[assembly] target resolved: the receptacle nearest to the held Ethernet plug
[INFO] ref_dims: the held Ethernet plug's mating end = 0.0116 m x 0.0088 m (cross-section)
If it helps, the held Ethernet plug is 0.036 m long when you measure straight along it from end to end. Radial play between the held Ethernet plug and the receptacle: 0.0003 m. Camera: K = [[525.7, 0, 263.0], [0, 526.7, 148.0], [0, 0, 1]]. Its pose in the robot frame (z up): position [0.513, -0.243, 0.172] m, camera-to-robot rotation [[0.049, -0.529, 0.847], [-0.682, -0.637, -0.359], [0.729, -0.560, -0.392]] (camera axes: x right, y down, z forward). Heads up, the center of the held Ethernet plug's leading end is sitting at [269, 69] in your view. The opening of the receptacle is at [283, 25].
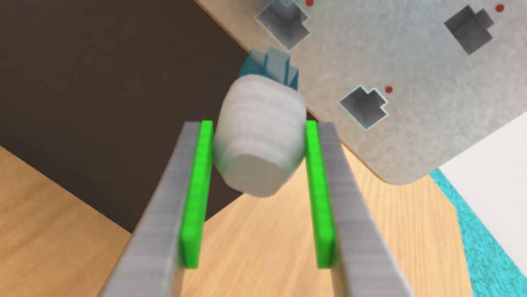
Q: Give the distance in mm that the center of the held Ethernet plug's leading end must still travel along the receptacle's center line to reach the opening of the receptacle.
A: 18.0 mm
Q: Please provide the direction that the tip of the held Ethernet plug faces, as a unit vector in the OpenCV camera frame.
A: [0.08, -0.64, 0.76]
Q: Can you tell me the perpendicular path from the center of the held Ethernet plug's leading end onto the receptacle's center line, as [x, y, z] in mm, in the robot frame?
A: [0.0, -0.1, 4.9]
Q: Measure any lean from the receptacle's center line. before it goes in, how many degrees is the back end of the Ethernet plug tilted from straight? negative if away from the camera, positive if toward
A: -4.9°
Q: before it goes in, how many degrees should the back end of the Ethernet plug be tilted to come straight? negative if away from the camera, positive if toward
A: +4.9°
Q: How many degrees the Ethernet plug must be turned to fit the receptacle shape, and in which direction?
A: 21.8° clockwise
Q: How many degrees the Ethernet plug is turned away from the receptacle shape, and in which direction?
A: 21.8° counterclockwise
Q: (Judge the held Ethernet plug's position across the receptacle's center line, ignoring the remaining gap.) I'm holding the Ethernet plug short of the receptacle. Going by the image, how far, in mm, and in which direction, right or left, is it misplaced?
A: 3.8 mm, left
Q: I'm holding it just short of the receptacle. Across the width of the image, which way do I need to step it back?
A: To the right.
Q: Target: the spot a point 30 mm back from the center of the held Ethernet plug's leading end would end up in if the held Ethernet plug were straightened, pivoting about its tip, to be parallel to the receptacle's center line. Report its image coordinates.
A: [270, 144]
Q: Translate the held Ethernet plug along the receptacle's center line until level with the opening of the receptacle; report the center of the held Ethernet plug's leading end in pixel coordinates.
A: [268, 37]
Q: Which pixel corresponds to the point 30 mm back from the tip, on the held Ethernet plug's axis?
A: [257, 155]
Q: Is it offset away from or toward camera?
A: Away
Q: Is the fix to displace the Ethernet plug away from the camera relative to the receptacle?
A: No
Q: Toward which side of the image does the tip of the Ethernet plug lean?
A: Right
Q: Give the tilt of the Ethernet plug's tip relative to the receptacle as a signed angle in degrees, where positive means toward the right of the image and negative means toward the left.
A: +5.1°
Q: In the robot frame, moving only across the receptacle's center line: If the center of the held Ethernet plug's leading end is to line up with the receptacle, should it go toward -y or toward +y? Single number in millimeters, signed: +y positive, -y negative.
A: -0.1
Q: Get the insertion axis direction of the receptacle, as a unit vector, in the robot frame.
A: [1.00, 0.07, 0.00]
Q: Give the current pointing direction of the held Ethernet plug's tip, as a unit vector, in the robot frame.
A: [0.99, 0.08, 0.12]
